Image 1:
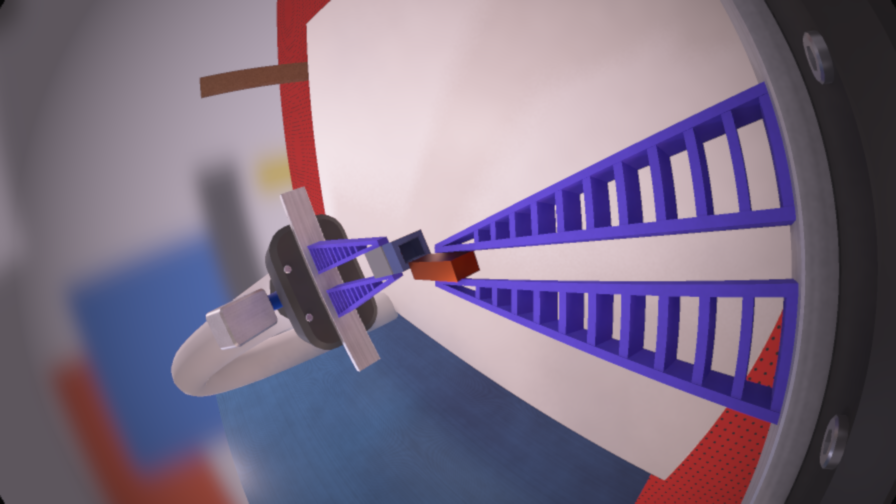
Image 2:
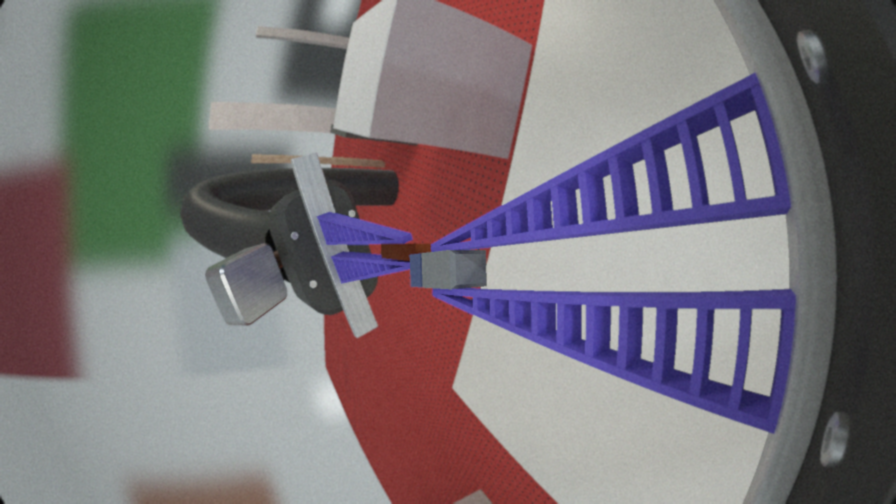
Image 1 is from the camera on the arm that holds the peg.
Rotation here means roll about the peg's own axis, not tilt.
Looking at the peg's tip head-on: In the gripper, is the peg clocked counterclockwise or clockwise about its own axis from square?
Clockwise
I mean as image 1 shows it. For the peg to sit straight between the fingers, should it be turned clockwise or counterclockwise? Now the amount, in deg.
Clockwise, 20°
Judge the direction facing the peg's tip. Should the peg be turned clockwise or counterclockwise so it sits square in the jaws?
Counterclockwise
